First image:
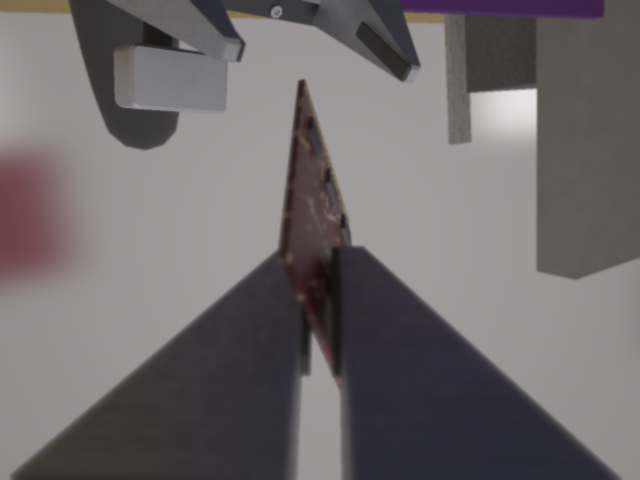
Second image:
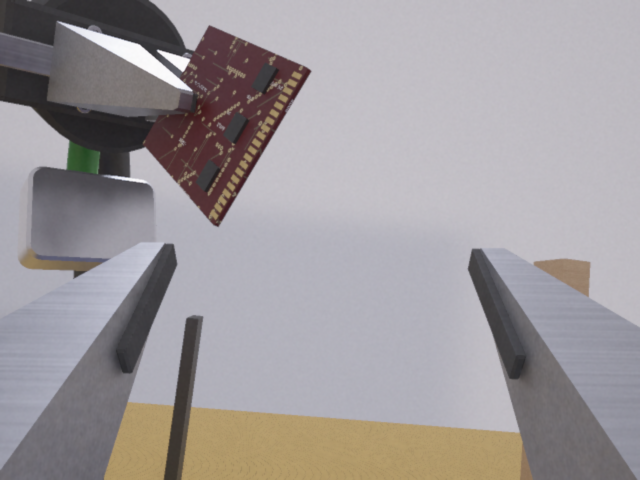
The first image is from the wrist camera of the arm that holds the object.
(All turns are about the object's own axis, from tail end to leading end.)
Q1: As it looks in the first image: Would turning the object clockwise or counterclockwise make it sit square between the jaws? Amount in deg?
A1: Clockwise, 16°

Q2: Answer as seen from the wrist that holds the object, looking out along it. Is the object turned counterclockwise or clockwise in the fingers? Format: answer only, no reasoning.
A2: Counterclockwise
